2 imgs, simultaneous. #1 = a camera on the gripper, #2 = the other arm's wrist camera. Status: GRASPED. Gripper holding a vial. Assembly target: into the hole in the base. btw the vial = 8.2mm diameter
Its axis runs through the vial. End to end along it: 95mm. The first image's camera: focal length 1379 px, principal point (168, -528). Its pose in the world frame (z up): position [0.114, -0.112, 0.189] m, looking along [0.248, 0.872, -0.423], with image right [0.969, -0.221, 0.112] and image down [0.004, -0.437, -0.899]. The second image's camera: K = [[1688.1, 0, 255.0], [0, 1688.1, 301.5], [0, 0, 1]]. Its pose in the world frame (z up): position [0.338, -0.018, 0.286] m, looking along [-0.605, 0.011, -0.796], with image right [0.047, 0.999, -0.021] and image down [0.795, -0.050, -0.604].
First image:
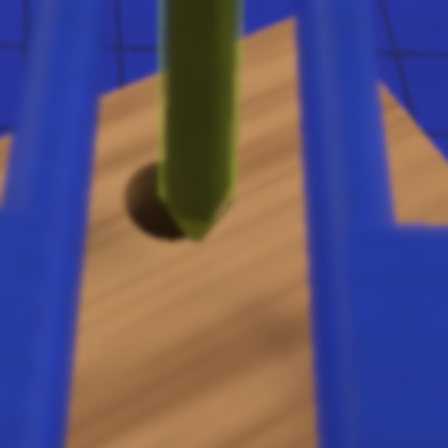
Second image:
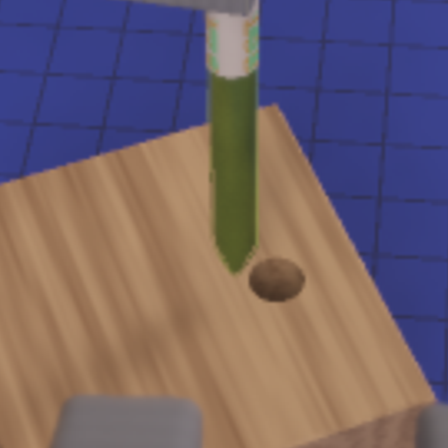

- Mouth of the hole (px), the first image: (168, 199)
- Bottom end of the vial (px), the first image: (196, 234)
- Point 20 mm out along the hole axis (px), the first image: (188, 72)
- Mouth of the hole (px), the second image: (276, 279)
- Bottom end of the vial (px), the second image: (235, 272)
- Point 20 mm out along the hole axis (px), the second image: (275, 207)
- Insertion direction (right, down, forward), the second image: [0.02, 0.60, 0.80]
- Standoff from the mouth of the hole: 3.9 mm
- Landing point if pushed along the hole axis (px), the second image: (236, 286)
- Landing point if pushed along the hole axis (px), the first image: (192, 258)
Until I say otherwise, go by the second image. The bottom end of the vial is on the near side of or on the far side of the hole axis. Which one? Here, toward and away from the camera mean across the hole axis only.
Near side
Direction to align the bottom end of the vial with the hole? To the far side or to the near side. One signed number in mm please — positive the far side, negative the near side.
+1.2
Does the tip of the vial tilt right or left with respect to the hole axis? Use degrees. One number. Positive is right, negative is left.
-1
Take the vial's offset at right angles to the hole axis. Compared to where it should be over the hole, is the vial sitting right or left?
left
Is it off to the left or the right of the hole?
left
